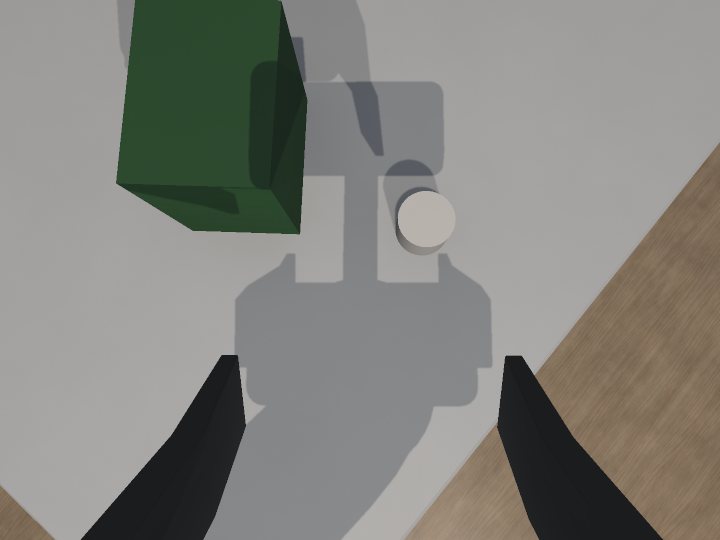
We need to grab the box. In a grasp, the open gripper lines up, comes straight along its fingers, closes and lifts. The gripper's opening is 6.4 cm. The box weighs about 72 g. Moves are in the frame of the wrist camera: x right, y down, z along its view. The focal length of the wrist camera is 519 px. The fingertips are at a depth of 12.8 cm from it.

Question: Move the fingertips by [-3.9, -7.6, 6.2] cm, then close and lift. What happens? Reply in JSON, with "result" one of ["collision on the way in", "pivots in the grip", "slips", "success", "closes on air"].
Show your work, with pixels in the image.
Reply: Open fingertips: [174, 145] and [347, 144]
Their height above the table: 6.7 cm
Way in: a finger hits the box at [160, 184].
Answer: {"result": "collision on the way in"}

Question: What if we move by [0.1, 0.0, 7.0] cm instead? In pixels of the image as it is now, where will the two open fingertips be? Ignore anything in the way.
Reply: [287, 349] and [454, 349]

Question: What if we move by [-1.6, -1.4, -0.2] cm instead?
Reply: [174, 337] and [437, 337]
